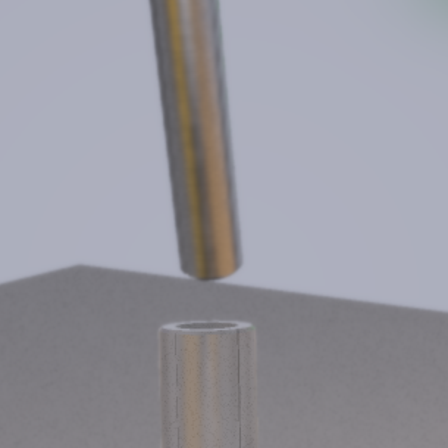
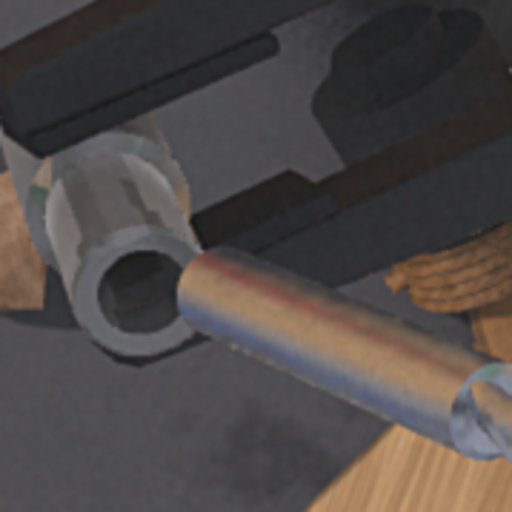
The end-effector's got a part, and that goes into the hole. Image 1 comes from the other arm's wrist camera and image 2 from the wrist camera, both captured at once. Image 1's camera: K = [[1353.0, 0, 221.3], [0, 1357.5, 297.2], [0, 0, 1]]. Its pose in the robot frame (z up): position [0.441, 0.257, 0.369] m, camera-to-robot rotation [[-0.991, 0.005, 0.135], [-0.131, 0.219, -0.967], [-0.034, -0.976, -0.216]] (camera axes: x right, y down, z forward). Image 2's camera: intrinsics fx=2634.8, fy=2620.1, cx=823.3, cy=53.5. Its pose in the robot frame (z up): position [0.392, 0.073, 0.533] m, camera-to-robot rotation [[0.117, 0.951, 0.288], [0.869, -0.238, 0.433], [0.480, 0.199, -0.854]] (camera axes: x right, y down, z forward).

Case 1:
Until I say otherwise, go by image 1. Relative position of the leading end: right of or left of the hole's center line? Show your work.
Leading end at (212, 269), hole at (206, 325)
Gap along the axis ≈ 6.6 mm
Pushed straight in, it lands at (213, 330)
Its miss has a component of 6.4 px right
Scale that way ≈ 9.08 px/mm
Offset = 6.4 / 9.08 = 0.7 mm
So: right
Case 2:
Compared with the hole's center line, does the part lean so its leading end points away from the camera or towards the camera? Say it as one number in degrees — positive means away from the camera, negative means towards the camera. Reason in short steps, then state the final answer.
If it were straight, the part would be seen about 86° from end-on
It's seen about 65° from end-on
Its rear end leans 86 - 65 = 21° towards the camera, so its leading end points away from the camera
So: 21
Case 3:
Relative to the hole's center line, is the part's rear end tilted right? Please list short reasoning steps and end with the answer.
Leading end at (212, 269)
20 mm back along its center line: (193, 91)
If it were straight, that would be at (208, 82)
The difference has a component of 14.7 px left
At about 9.61 px/mm, that's 14.7 / 9.61 = 1.5 mm
Its rear end leans asin(1.5 / 20) = 4° that way, so its leading end points right
So: no
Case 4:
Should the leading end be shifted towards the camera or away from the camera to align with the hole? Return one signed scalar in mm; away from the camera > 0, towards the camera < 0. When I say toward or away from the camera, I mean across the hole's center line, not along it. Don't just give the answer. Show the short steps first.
Image 1: leading end at (212, 269), hole at (206, 325)
Image 2: leading end at (212, 287), hole at (143, 292)
Let g be the gap along the axis, d the offset away from image 1's camera, and s the offset to the right in image 1
s ≈ 0.7 mm
In image 1 it looks 6.0 mm out along the axis: 0.99 g + 0.11 d = 6.0
In image 2 it looks 4.9 mm across the axis (right is positive): -1.0 d + 0.03 s = 4.9
Solving: g = 6.6 mm, d = -4.9 mm
So: 4.9
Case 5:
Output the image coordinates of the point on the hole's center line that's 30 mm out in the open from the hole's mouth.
(201, 53)
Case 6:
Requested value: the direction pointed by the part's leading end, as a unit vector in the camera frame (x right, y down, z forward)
[0.09, 0.90, 0.44]
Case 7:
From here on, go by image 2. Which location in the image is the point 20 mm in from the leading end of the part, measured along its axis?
(354, 350)
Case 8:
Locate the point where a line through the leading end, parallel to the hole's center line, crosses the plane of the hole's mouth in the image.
(199, 262)
